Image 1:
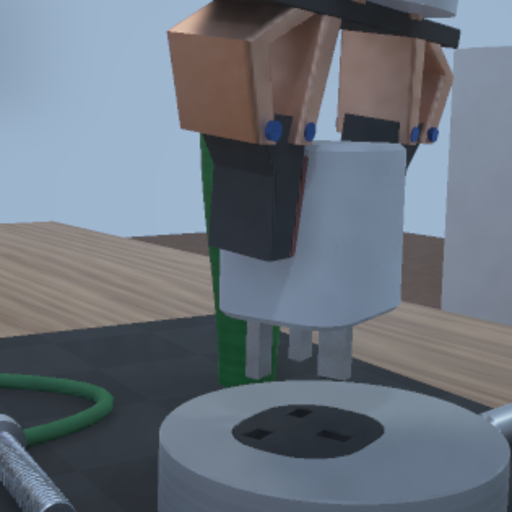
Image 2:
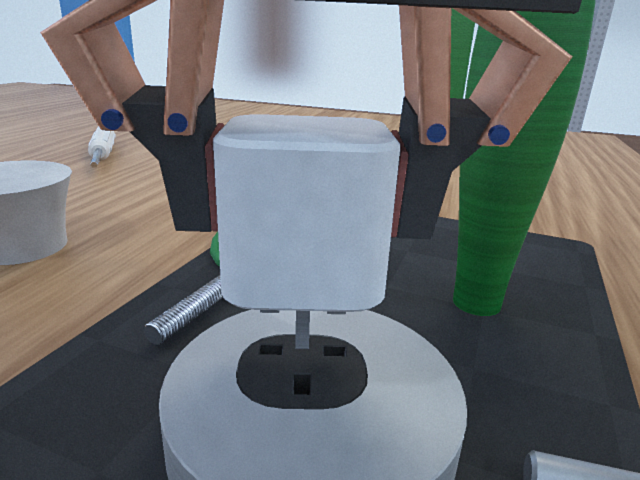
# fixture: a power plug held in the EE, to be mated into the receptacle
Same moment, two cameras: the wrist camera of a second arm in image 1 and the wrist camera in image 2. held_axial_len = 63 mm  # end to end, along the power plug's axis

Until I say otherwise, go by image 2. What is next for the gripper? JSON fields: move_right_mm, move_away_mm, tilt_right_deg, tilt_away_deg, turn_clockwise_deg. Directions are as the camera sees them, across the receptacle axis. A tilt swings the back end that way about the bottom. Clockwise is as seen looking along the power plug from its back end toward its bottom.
{"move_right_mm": 0.3, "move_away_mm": -0.2, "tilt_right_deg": 0, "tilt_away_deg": 0, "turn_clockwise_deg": 0}
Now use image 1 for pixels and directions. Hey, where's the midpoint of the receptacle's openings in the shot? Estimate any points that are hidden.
(309, 429)
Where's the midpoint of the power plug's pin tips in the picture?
(309, 373)
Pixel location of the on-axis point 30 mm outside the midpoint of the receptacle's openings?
(313, 320)
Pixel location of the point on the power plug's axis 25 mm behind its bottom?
(312, 282)
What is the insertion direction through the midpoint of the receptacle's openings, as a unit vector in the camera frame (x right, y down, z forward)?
[-0.03, 1.00, 0.09]
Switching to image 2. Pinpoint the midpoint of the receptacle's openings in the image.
(302, 367)
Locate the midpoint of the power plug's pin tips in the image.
(302, 327)
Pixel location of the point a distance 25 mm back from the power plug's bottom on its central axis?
(304, 256)
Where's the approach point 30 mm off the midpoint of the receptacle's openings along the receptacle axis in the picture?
(305, 288)
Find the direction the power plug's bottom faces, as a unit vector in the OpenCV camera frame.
[-0.04, 0.91, 0.41]
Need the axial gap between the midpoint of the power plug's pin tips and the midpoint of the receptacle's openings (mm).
15.6
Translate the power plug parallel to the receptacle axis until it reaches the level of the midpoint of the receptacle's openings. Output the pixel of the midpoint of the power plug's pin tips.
(301, 367)
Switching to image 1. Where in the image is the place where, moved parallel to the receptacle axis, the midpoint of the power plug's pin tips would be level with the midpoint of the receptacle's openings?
(307, 429)
